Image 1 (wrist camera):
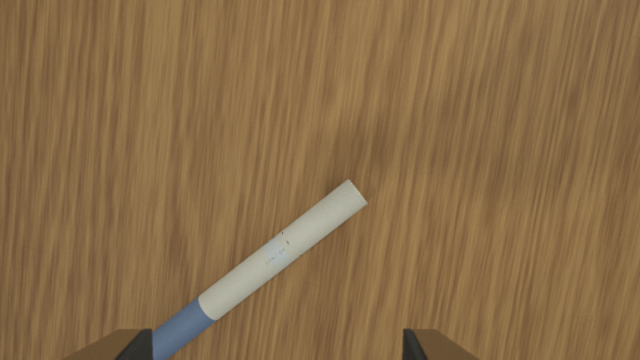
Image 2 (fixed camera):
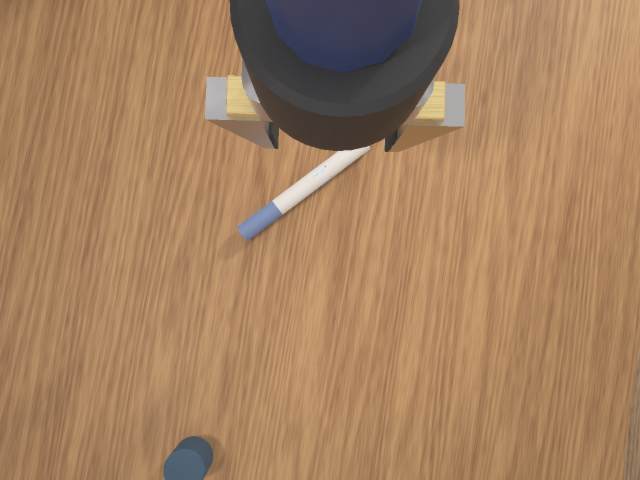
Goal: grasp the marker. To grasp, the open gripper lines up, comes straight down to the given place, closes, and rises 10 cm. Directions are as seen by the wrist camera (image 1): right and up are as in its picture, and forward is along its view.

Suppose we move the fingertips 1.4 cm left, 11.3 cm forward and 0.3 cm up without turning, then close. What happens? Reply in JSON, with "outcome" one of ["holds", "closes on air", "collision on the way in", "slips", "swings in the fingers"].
{"outcome": "holds"}
